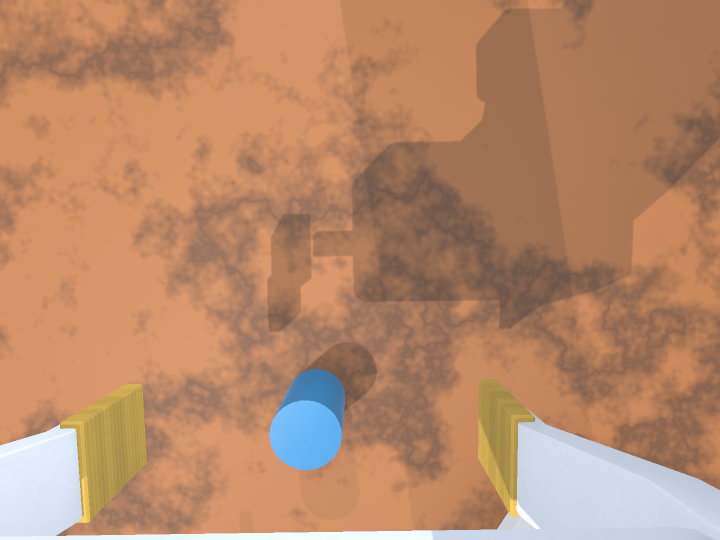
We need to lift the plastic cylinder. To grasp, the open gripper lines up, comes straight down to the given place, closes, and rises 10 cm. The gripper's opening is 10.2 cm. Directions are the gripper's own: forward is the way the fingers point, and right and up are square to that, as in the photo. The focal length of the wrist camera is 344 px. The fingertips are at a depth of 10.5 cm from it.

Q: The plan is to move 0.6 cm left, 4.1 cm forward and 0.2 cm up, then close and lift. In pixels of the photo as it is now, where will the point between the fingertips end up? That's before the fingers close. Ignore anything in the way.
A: (310, 368)

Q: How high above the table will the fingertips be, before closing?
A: 2.3 cm

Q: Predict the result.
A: It slips out as the fingers close.

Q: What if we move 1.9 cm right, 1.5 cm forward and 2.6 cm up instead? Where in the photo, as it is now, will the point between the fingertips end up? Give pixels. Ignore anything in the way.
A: (371, 327)
